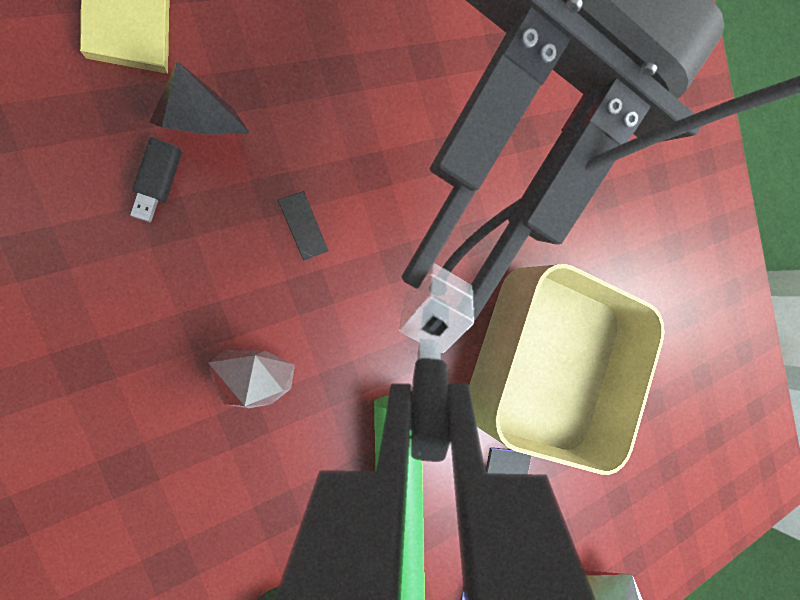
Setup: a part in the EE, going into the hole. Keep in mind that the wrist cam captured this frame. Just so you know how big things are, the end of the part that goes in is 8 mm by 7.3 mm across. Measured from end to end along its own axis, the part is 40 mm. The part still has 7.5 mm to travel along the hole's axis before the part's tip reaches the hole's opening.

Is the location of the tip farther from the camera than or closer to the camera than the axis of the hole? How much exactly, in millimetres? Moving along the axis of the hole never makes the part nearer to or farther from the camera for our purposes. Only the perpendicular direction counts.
3.1 mm farther
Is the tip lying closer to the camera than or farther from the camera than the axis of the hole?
Farther
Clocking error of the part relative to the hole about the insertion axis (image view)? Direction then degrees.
CCW 26 deg
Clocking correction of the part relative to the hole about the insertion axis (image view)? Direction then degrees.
CW 26 deg
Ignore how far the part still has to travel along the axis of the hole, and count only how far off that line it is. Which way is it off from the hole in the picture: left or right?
Left
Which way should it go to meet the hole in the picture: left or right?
Right
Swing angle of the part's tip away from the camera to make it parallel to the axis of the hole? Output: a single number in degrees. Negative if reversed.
0
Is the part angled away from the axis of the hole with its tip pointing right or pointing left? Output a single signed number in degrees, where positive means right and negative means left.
-4
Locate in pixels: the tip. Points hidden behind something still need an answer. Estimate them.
[428, 346]
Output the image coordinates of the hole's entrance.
[435, 327]
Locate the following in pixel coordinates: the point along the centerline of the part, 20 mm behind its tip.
[429, 390]
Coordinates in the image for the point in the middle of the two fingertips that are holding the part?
[429, 394]
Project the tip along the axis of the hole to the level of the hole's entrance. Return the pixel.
[429, 332]
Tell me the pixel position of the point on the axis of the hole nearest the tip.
[434, 341]
